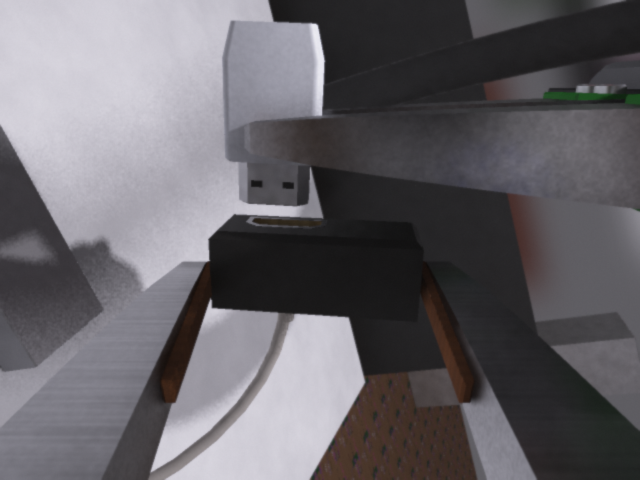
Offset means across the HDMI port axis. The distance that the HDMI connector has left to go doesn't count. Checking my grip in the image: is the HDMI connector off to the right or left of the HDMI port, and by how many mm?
Left, 2.5 mm

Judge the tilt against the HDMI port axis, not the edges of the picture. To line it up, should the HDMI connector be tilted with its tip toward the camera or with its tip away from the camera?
Tilt it 5° with its tip toward the camera.

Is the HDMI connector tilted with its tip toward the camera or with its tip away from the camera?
It's tilted 5° with its tip away from the camera.
